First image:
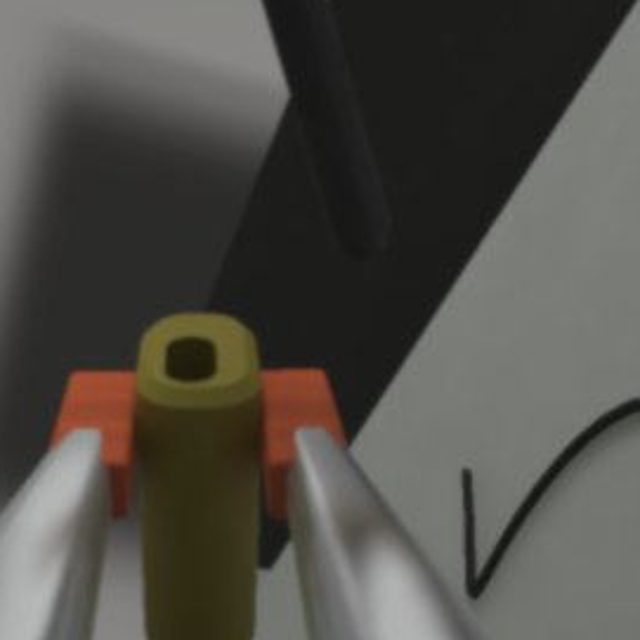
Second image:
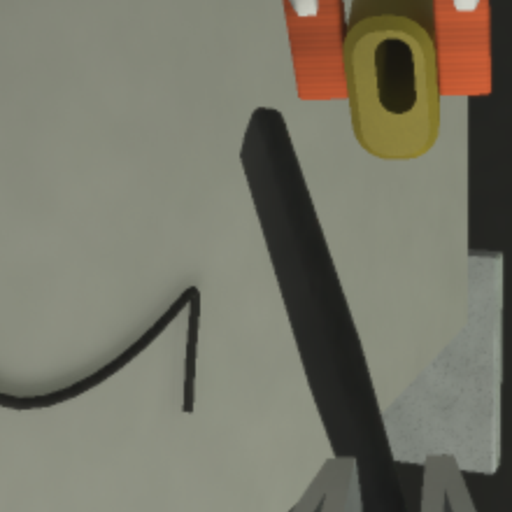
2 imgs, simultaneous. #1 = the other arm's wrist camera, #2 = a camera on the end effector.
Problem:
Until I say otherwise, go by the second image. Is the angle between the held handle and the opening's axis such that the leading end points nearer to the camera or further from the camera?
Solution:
nearer
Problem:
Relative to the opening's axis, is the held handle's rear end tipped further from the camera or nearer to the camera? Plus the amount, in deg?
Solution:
further, 7°
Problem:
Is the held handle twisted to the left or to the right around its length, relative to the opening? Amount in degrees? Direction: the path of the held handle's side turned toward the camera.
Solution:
right, 29°
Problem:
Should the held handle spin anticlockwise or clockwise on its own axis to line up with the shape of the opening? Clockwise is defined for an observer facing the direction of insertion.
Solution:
anticlockwise
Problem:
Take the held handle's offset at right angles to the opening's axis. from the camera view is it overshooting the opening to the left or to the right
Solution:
to the left
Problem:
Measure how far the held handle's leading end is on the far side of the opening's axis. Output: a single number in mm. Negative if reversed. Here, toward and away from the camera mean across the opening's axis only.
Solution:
10.0
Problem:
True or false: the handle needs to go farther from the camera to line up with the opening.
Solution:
False
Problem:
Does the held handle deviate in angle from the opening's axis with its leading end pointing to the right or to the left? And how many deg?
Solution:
left, 21°
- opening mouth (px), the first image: [190, 358]
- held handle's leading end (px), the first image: [369, 254]
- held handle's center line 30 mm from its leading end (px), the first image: [311, 55]
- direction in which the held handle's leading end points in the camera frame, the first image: [0.30, 0.95, 0.12]
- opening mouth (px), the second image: [395, 77]
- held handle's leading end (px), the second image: [257, 125]
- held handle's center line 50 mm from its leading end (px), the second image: [318, 313]
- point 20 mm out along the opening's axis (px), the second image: [390, 123]
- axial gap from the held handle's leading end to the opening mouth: 16.0 mm
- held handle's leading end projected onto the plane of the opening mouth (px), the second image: [268, 88]
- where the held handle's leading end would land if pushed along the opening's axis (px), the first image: [362, 352]
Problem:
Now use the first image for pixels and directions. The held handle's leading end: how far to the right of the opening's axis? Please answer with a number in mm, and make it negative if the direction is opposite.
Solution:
26.3
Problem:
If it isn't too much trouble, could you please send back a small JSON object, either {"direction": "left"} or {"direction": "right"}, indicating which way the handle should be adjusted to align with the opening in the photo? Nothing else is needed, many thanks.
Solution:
{"direction": "left"}
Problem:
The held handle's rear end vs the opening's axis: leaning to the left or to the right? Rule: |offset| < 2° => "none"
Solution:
left
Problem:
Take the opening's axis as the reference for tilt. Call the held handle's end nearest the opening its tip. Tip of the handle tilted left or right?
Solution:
Right
